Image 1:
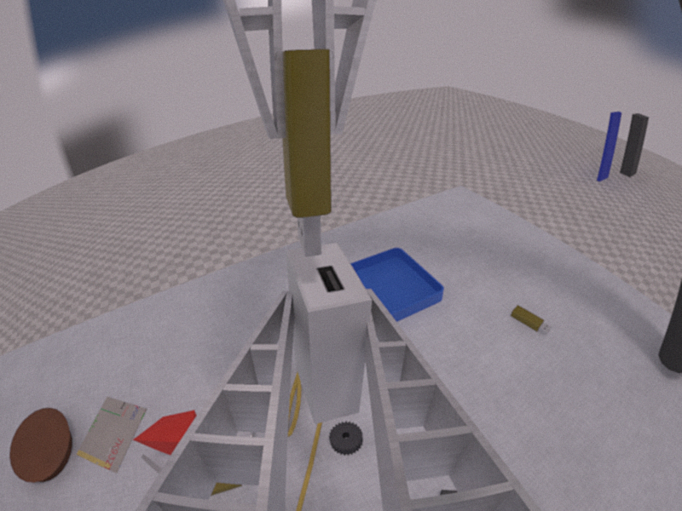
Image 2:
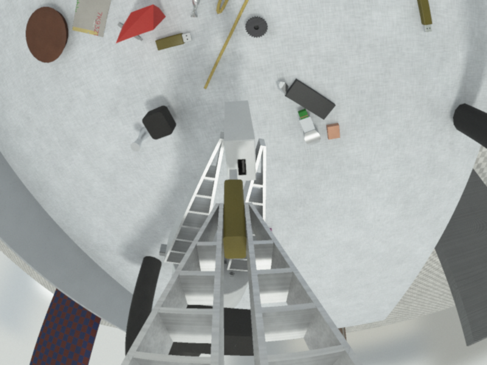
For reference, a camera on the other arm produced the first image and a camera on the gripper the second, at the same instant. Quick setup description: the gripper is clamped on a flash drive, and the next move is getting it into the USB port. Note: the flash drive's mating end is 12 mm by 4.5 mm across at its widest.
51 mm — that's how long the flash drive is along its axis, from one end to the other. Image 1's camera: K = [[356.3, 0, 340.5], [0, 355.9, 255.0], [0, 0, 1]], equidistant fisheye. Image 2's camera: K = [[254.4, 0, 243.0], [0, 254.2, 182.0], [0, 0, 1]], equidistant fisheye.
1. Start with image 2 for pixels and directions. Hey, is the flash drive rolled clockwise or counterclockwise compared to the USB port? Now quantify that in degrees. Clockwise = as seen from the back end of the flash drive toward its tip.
3 degrees clockwise
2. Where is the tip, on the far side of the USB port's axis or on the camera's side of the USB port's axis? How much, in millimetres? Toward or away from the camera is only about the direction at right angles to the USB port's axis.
2 mm to the camera's side
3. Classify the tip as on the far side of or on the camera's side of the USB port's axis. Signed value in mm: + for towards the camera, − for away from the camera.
2
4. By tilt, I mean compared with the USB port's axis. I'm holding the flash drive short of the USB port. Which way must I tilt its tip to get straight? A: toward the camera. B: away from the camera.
A
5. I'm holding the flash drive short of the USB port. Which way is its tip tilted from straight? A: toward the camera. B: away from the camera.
B
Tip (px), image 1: (309, 245)
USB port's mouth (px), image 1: (329, 278)
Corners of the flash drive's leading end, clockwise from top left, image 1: (298, 237), (313, 235), (322, 255), (305, 257)
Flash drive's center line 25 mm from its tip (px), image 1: (305, 157)
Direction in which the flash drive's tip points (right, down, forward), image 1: [0.00, 0.86, 0.50]
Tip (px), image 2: (233, 177)
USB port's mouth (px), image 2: (242, 167)
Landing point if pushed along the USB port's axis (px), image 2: (232, 165)
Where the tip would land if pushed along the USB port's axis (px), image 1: (310, 278)
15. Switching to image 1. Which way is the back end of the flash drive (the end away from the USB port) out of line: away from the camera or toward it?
Away from the camera
